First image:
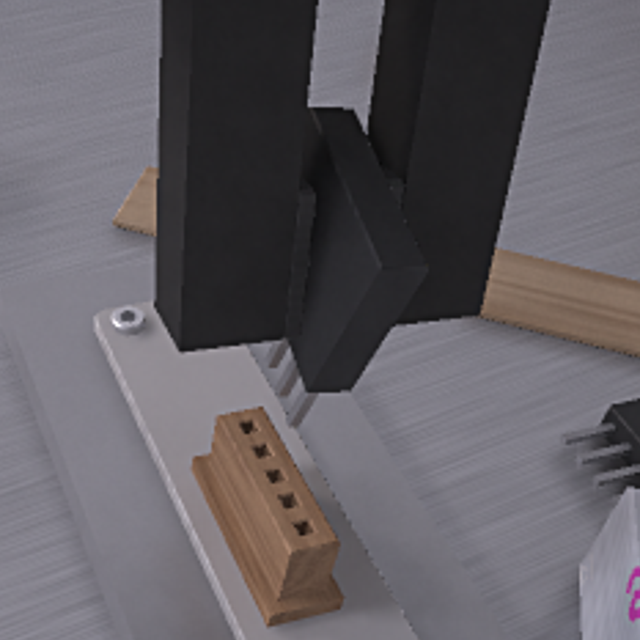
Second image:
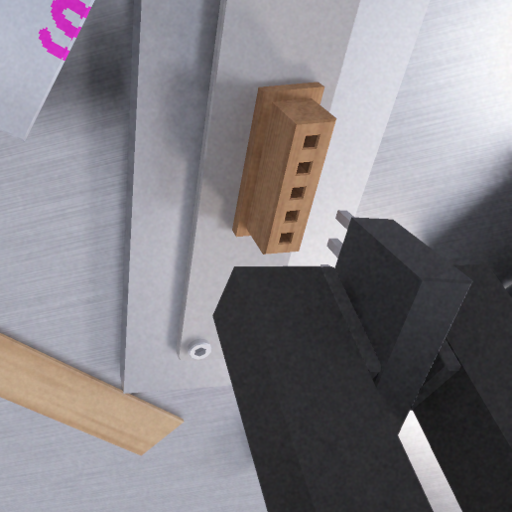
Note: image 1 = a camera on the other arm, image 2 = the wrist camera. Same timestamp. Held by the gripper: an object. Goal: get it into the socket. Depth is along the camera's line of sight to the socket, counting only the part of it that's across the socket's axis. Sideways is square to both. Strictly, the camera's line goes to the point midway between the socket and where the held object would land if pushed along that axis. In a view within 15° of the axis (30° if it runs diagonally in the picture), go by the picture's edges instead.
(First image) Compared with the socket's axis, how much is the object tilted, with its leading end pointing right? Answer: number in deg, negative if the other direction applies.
-12
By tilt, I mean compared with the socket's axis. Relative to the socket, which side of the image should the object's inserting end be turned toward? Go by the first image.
Right
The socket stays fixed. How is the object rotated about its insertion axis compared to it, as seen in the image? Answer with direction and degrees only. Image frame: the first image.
clockwise 5 degrees
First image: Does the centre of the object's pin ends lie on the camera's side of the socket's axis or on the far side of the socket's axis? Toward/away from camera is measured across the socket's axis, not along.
far side
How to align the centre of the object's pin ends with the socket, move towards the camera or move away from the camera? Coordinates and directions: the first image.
towards
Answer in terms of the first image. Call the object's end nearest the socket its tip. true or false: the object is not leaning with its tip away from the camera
false
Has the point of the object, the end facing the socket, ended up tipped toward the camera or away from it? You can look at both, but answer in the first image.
Away from it
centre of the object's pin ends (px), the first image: (271, 363)
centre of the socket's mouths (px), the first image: (276, 474)
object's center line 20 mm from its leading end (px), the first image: (325, 260)
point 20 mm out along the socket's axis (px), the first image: (299, 373)
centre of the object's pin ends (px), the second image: (323, 268)
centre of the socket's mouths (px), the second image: (297, 193)
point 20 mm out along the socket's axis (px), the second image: (344, 247)
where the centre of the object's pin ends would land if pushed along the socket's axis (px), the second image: (290, 225)
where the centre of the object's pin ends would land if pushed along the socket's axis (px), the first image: (255, 441)
